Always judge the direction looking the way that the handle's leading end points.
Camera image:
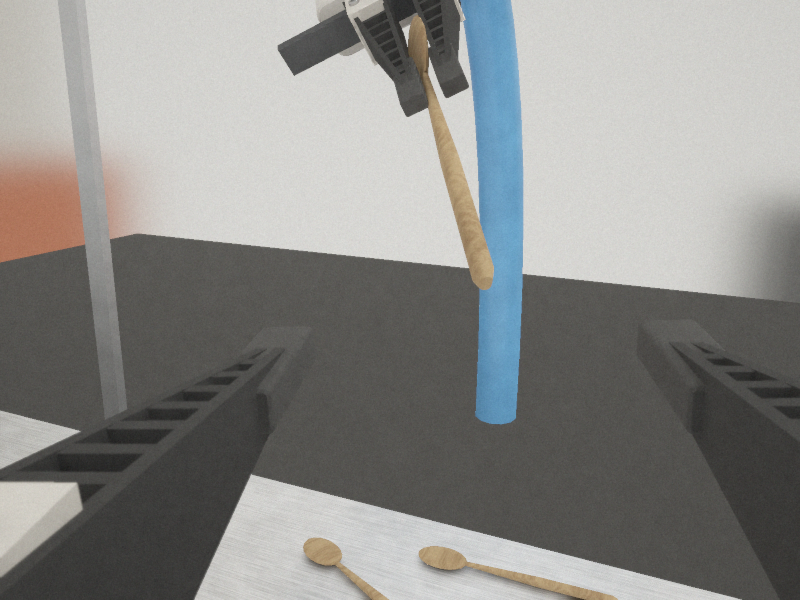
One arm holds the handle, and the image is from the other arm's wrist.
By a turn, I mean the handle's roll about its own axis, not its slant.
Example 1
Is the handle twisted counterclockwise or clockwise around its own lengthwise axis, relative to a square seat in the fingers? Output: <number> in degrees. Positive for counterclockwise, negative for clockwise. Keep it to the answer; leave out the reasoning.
+30
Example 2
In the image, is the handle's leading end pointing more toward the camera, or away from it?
toward
